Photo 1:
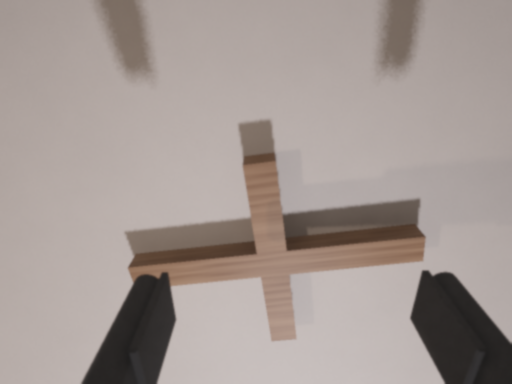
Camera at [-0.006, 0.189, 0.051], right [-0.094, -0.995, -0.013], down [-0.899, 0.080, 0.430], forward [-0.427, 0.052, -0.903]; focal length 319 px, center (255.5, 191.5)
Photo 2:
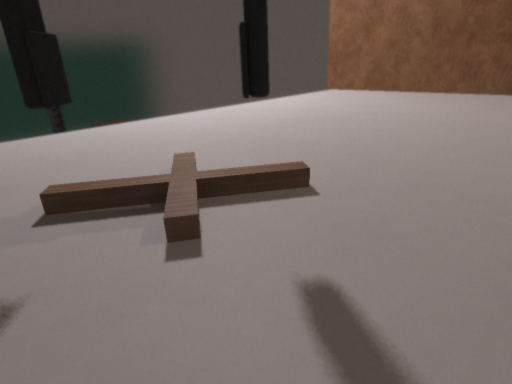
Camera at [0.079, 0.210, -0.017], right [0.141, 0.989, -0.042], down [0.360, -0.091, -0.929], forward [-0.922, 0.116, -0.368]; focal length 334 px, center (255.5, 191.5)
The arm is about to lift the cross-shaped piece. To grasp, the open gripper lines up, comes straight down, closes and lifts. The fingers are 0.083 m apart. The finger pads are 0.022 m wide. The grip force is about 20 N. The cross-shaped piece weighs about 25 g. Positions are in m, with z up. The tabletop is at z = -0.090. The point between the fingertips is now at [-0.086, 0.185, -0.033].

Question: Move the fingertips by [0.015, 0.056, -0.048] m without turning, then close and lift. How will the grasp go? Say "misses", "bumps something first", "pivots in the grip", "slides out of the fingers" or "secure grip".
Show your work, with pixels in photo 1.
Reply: Open fingertips: [75, 206] and [250, 203]
Their height above the table: 0.009 m
Way in: a finger hits the cross-shaped piece at [250, 186].
Answer: bumps something first

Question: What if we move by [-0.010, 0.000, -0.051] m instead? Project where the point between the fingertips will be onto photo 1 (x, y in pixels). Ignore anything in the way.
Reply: [284, 237]

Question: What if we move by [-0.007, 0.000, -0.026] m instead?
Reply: [288, 263]

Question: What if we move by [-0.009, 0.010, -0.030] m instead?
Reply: [265, 263]

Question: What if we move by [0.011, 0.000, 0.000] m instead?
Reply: [291, 268]

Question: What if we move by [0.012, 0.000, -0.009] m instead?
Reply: [289, 251]
